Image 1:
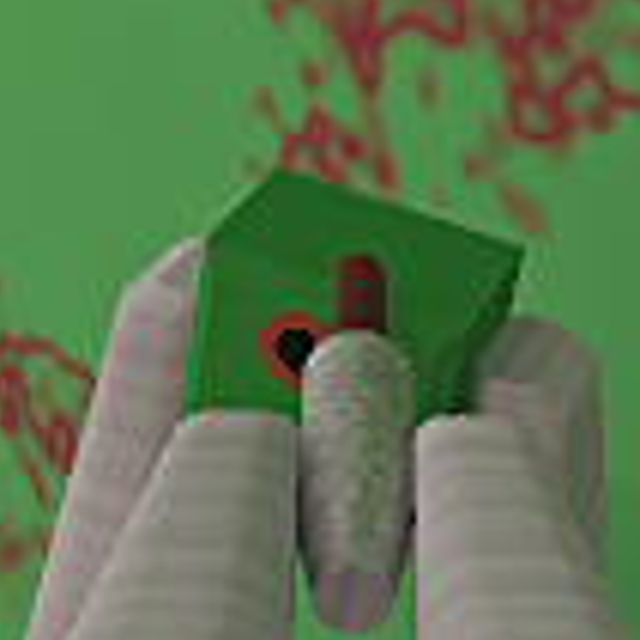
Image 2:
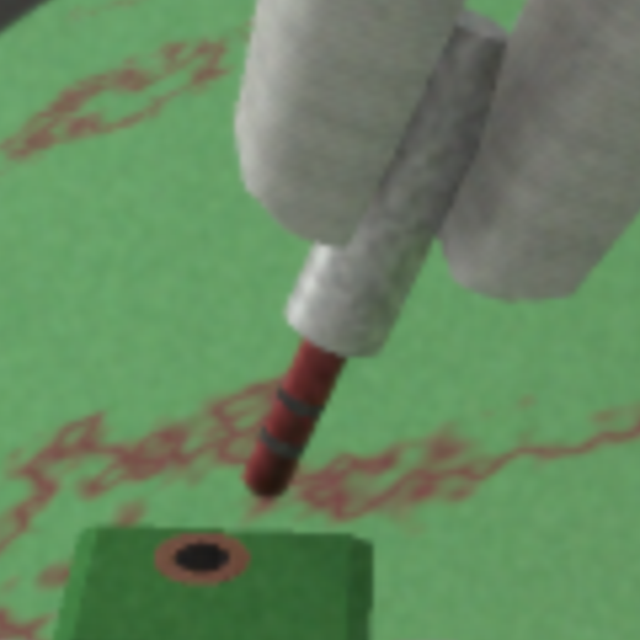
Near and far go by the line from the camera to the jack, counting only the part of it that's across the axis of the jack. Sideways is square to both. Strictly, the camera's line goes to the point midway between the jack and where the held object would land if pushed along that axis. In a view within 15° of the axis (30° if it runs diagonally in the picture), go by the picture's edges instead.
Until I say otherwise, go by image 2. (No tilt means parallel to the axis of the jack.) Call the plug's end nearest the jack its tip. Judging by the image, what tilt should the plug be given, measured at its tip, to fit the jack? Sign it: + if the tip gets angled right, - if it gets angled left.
20°

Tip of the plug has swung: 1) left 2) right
1

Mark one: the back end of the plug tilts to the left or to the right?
right

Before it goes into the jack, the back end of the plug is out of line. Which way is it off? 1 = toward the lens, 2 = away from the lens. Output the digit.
1

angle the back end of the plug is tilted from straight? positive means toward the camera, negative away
+2°

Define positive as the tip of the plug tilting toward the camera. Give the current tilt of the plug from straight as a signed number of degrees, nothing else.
-2

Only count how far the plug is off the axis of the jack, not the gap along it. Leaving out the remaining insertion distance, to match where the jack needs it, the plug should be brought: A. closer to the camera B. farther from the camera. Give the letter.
A

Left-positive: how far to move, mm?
4.2 mm

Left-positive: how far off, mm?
-4.2 mm
